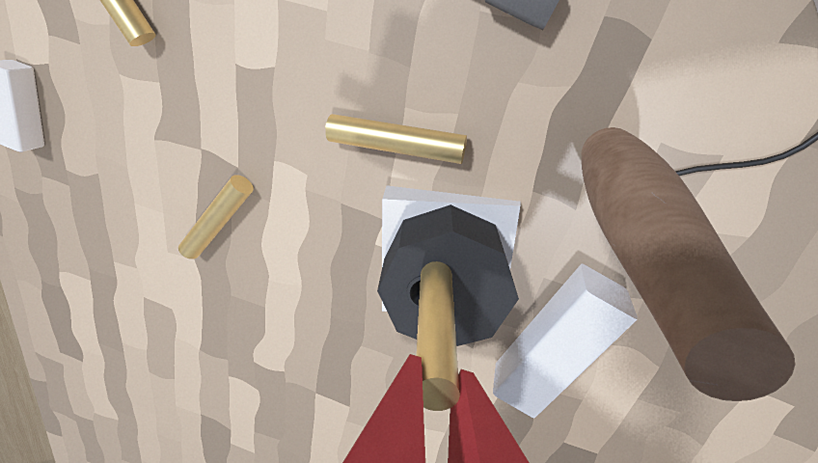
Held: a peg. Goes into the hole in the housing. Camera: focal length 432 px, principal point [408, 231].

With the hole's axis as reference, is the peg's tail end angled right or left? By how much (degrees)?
0°

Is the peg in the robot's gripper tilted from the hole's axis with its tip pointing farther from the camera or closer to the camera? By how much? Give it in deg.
0°

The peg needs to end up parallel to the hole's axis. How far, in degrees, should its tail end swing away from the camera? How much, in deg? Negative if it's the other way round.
0

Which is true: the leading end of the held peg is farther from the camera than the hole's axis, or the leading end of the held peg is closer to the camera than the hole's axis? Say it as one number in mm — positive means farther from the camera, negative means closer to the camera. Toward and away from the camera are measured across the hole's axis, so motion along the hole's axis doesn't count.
-12.2

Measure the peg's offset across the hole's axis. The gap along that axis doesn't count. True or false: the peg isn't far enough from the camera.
True
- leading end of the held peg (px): [436, 275]
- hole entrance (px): [426, 293]
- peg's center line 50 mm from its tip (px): [436, 351]
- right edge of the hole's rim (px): [443, 294]
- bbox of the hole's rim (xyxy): [409, 279, 443, 307]
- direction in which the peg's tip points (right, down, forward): [0.05, -0.44, 0.90]
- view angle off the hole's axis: 34°
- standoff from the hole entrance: 3.0 mm
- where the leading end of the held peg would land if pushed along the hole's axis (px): [436, 271]
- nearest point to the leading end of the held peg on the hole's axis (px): [426, 297]
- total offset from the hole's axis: 12.9 mm
